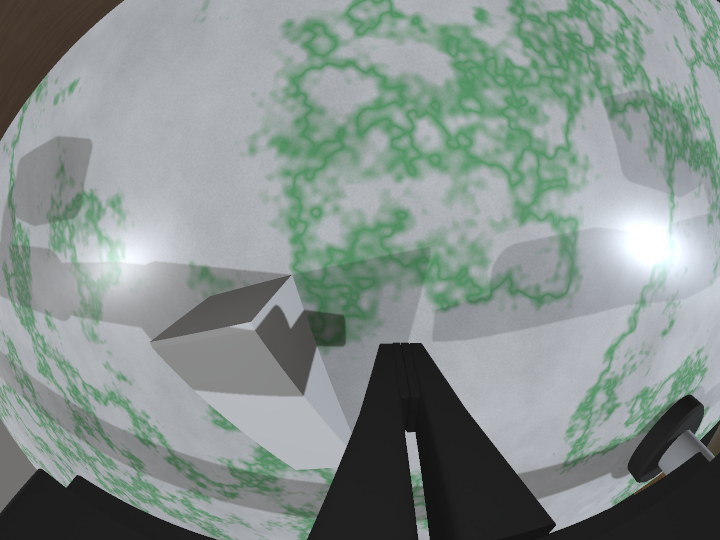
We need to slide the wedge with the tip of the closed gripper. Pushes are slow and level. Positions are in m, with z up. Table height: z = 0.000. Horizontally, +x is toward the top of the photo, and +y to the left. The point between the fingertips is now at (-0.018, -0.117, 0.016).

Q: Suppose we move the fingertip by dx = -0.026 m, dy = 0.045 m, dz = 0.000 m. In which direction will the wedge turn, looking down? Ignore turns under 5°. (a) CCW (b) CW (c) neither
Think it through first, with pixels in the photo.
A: The push goes from (399, 359) to (274, 410).
In the photo, it goes mostly left.
The center of mass is at (271, 386). Projected to the push's height, it's at (269, 390).
The push's line passes below the center of mass.
Pushing left, below the center of mass, turns it clockwise.
Answer: b
